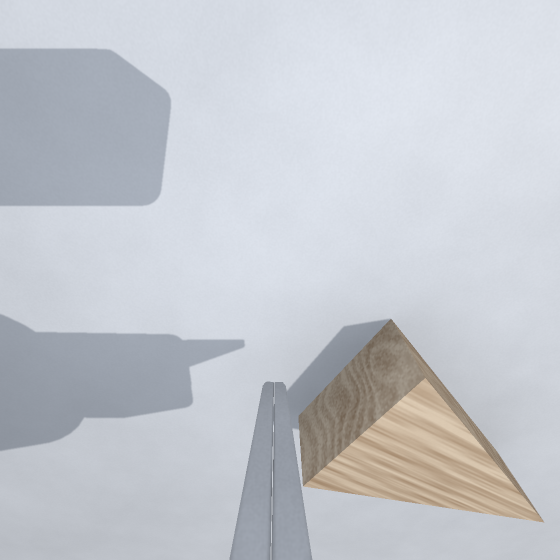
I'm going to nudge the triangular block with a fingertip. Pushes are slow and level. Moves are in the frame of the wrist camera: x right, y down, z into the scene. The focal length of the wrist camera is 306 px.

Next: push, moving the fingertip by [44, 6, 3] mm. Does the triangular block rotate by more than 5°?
Yes
